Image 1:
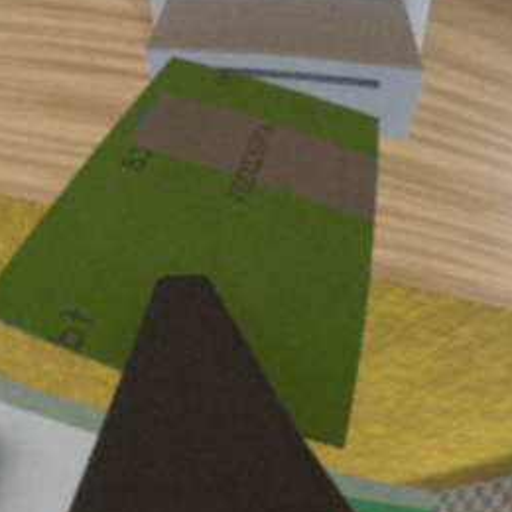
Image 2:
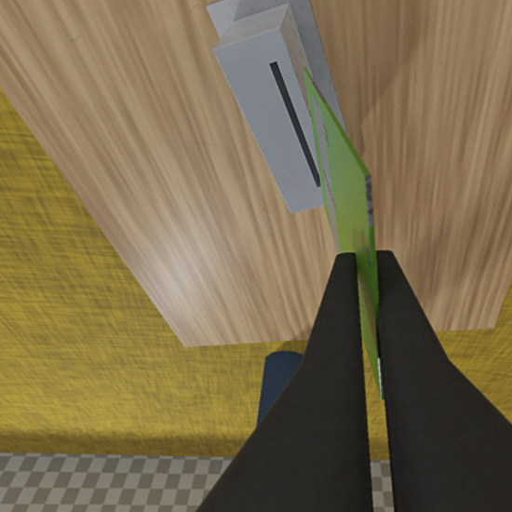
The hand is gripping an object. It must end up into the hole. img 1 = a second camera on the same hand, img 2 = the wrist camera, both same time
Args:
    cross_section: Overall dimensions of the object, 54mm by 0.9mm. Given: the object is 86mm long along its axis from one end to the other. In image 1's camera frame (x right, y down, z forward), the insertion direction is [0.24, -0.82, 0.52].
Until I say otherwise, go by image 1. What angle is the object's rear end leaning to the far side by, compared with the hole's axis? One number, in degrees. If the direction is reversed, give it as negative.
-11
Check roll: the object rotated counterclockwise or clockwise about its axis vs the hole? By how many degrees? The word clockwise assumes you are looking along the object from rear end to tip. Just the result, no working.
10° clockwise
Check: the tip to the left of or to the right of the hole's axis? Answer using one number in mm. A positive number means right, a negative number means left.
-0.9
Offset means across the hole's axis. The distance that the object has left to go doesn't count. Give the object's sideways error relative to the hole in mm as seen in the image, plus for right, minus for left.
-0.9 mm
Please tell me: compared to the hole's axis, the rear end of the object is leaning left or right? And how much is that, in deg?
7° left
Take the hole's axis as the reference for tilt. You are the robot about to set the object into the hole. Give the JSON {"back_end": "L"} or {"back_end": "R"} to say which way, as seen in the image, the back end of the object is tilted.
{"back_end": "L"}
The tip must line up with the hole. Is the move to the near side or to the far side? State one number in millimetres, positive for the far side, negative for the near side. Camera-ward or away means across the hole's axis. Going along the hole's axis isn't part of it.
+7.6
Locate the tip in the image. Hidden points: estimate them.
(275, 85)
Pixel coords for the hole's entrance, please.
(279, 74)
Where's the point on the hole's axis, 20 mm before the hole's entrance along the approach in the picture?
(275, 121)
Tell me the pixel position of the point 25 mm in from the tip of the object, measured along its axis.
(255, 136)
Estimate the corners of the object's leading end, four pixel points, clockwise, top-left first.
(177, 56), (374, 116), (373, 119), (177, 60)
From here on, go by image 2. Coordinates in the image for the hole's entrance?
(299, 132)
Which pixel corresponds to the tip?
(316, 145)
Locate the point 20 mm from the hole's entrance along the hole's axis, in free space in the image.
(296, 158)
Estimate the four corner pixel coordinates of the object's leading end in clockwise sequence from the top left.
(303, 71), (306, 71), (325, 204), (323, 204)
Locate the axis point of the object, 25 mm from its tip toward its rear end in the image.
(326, 172)
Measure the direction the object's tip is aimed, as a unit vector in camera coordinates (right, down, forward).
[-0.17, -0.54, 0.82]
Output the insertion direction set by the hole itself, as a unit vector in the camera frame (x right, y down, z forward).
[-0.01, -0.68, 0.73]
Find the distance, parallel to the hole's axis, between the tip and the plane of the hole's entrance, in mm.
15.1 mm
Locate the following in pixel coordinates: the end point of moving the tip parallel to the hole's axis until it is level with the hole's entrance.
(316, 126)
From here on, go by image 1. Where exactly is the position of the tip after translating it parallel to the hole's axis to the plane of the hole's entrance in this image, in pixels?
(278, 52)
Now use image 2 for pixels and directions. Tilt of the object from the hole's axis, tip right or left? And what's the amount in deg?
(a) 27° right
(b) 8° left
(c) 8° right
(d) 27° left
b
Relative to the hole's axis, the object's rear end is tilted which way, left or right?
Right
